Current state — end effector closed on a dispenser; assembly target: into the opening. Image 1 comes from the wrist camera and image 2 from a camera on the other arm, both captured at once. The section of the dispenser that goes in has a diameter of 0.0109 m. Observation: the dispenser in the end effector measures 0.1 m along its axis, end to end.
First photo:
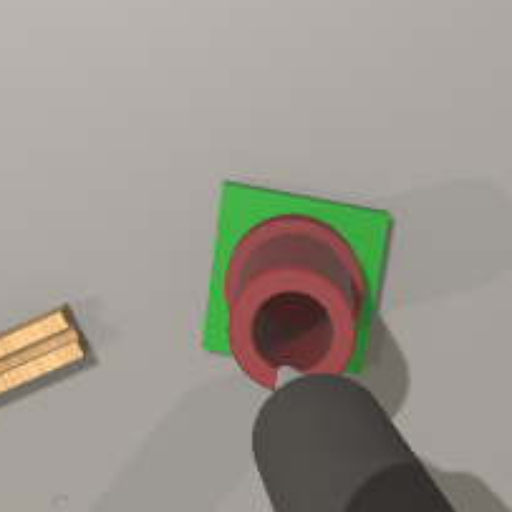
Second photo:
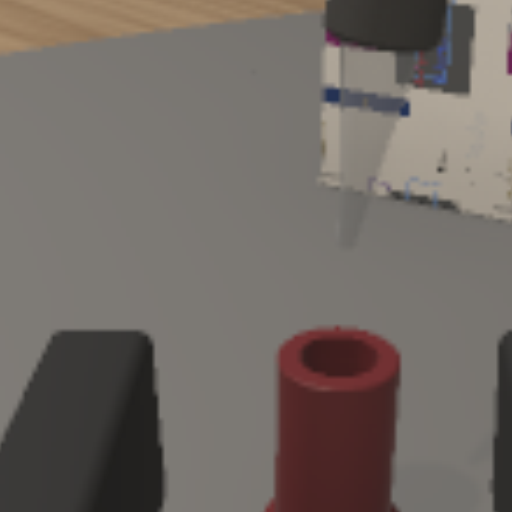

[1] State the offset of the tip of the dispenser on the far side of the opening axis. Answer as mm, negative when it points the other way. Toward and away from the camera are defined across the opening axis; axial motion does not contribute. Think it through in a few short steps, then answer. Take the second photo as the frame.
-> The second photo: leading end at (346, 246), opening at (339, 356)
The first photo: leading end at (285, 373), opening at (292, 332)
Let g be the gap along the axis, d the offset away from the second photo's camera, and s the offset to the right in the second photo
s ≈ 0.3 mm
In the second photo it looks 15.3 mm out along the axis: 0.86 g + 0.51 d = 15.3
In the first photo it looks 5.4 mm out along the axis: 0.22 g - 0.78 d + 0.59 s = 5.4
Solving: g = 18.6 mm, d = -1.4 mm
Answer: -1.4

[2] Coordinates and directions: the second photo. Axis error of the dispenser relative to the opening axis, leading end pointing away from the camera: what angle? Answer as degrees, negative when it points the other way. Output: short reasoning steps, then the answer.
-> If it were straight, the dispenser would be seen about 64° from end-on
It's seen about 69° from end-on
Its back end leans 69 - 64 = 5° away from the camera, so its leading end points toward the camera
Answer: -5

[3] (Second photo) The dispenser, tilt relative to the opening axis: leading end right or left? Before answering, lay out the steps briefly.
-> Leading end at (346, 246)
30 mm back along its center line: (381, 37)
If it were straight, that would be at (355, 40)
The difference has a component of 25.6 px right
At about 7.68 px/mm, that's 25.6 / 7.68 = 3.3 mm
Its back end leans asin(3.3 / 30) = 6° that way, so its leading end points left
Answer: Left
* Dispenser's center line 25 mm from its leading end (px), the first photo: (313, 426)
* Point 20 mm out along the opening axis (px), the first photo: (290, 365)
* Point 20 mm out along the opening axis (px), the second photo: (344, 233)
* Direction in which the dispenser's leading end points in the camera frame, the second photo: [-0.16, 0.88, 0.46]
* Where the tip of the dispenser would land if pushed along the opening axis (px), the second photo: (341, 361)
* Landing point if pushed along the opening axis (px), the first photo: (287, 341)

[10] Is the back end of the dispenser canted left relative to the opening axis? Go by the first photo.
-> No

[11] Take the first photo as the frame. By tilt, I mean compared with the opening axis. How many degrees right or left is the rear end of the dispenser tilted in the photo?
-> 8° right.
